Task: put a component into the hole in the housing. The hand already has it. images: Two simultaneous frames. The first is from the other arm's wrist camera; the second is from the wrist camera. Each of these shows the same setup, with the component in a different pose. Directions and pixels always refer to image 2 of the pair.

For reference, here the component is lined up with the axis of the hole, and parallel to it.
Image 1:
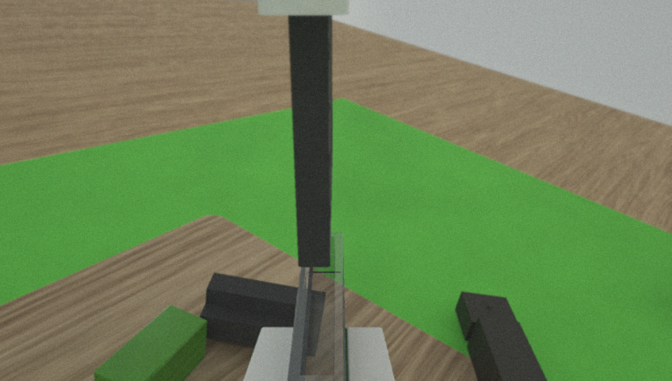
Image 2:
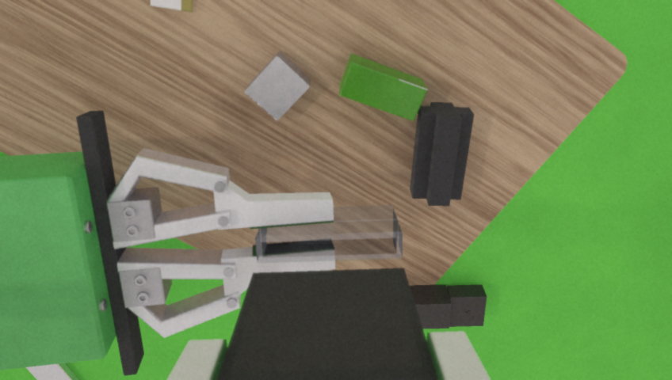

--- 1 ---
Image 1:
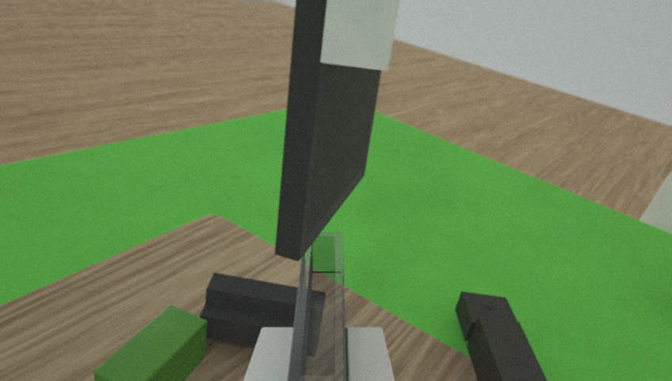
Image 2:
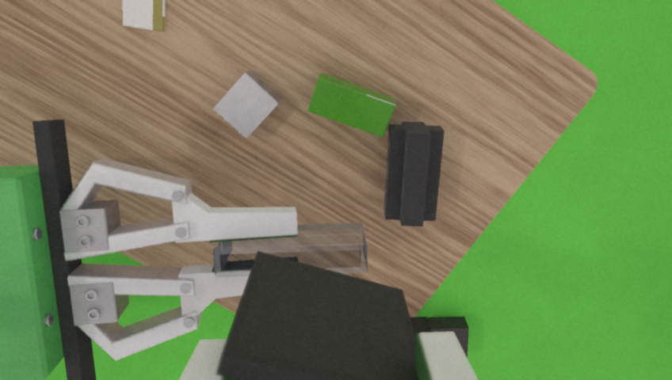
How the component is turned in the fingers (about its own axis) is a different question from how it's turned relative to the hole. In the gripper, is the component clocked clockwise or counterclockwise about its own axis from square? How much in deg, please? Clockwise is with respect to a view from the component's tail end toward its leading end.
18° clockwise

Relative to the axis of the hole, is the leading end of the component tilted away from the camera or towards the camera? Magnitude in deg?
7° towards

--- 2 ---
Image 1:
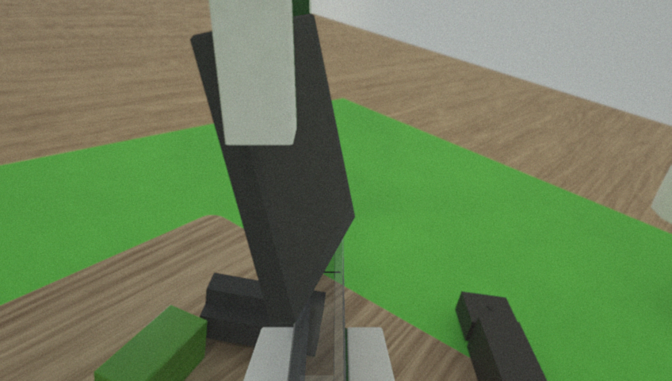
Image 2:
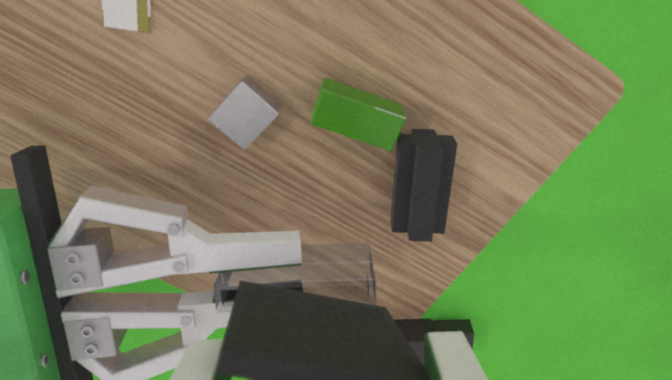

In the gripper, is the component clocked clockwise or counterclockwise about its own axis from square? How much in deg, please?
15° clockwise

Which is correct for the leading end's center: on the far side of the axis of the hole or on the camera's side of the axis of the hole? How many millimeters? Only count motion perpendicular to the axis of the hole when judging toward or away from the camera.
1.1 mm to the camera's side

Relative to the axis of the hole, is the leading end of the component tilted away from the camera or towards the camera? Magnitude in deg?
12° away

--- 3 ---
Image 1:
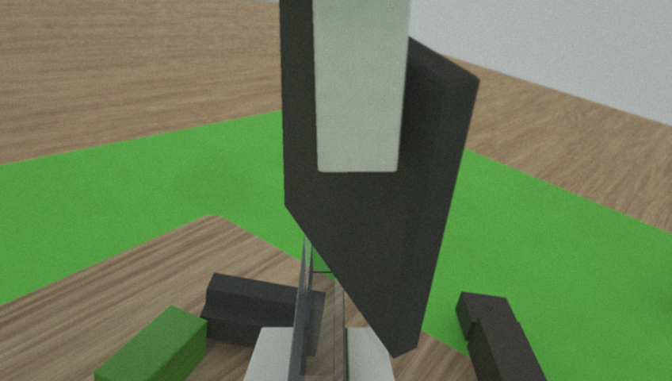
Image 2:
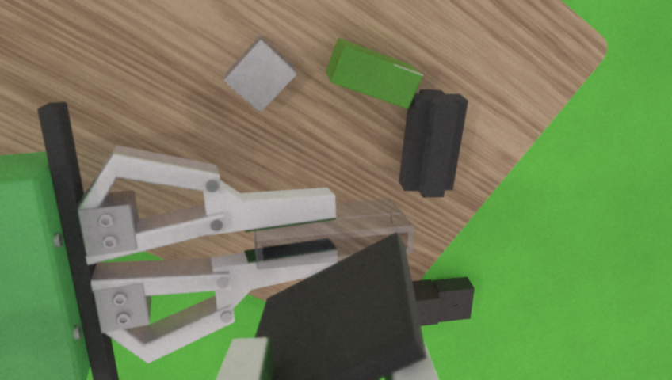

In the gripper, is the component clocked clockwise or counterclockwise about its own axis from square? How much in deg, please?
29° counterclockwise

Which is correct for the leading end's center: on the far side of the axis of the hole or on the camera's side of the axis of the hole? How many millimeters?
4.2 mm to the far side

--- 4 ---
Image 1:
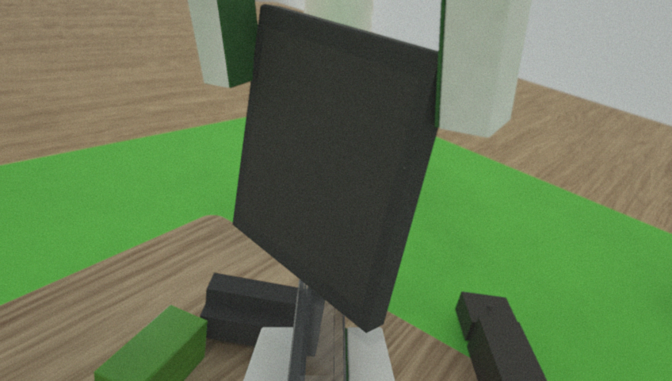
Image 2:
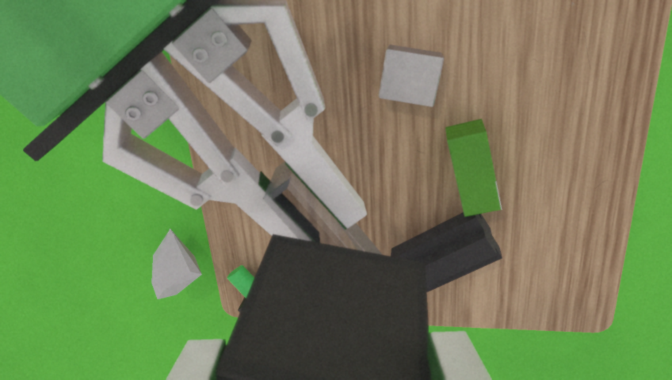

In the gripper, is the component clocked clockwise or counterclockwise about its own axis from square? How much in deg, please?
10° clockwise

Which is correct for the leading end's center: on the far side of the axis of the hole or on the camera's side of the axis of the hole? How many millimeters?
0.9 mm to the camera's side

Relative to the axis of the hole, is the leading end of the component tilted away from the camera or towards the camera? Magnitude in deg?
10° towards

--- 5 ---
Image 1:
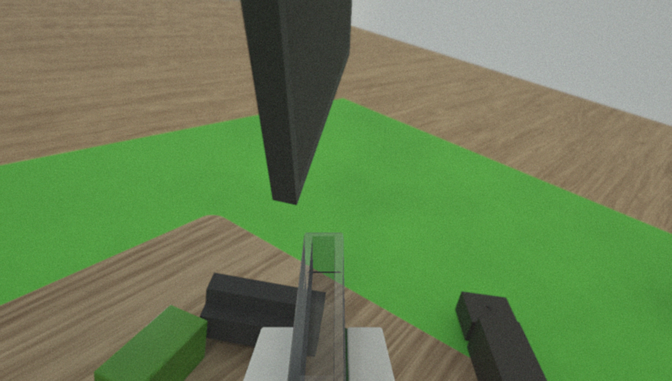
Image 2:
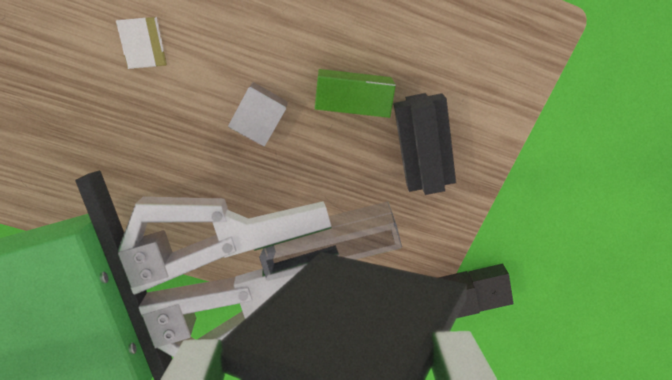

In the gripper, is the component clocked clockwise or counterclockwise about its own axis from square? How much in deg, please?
2° counterclockwise

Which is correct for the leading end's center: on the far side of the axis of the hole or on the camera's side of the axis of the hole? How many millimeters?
5.4 mm to the camera's side

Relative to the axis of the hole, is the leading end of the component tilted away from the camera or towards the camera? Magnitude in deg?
7° towards
